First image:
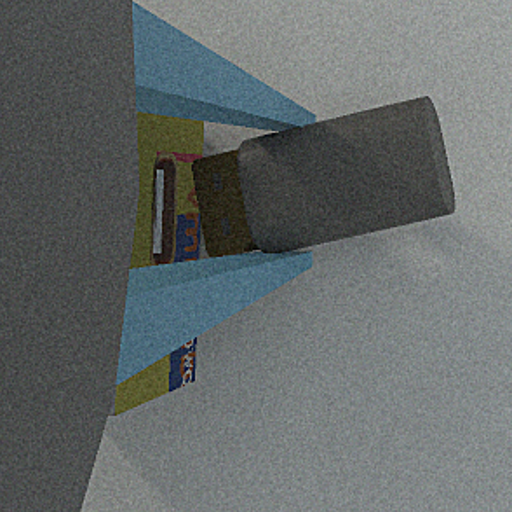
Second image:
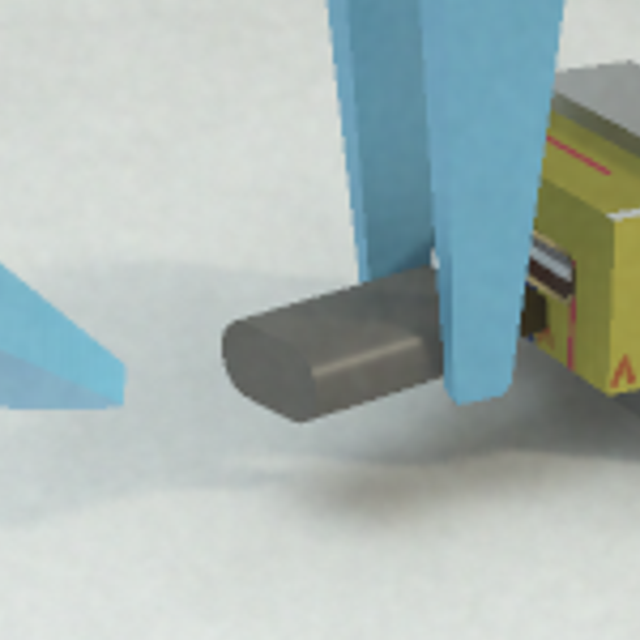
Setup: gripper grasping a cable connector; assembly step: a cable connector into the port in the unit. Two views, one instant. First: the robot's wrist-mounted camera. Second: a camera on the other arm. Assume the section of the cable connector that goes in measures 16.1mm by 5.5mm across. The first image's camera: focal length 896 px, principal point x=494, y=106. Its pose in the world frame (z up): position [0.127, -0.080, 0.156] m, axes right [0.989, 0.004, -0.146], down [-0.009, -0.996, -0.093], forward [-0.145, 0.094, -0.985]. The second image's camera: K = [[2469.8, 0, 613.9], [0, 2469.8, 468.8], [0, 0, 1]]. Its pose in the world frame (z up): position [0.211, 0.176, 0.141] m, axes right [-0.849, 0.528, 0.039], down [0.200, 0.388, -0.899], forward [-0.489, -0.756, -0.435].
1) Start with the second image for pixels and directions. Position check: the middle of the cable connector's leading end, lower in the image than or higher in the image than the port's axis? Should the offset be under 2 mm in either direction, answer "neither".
lower
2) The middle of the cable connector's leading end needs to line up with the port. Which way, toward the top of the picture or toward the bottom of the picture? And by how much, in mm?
3.9 mm up
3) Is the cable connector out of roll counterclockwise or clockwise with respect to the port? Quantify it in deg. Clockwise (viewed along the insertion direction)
0°
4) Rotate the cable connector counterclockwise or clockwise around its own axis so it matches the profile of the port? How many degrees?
0°
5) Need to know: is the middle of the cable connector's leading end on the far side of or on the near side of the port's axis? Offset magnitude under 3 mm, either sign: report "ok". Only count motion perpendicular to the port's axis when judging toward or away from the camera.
ok
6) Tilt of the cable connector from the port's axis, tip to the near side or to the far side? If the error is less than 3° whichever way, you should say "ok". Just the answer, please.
far side
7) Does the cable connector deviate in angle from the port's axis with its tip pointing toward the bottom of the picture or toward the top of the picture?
up
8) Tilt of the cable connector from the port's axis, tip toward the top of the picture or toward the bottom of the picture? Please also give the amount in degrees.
5° up
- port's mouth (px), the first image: x=164, y=211
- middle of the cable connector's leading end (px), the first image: x=206, y=209
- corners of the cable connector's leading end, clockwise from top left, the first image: x=189, y=158, x=205, y=160, x=222, y=258, x=207, y=260
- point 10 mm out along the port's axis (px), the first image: x=225, y=211
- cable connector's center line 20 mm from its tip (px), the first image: x=324, y=181
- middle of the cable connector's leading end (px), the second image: x=507, y=296
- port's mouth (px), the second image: x=539, y=260
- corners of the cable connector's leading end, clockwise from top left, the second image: x=467, y=259, x=550, y=295, x=549, y=335, x=466, y=298
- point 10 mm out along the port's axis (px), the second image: x=472, y=273
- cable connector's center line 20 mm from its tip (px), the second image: x=389, y=333
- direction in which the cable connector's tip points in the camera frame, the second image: [0.71, -0.28, 0.65]
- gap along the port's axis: 4.9 mm
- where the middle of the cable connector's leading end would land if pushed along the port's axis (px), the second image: x=539, y=290
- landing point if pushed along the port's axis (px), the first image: x=177, y=208
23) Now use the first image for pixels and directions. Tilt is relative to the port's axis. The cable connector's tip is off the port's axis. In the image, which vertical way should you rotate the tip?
Up
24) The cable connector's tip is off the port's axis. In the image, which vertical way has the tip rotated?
Down
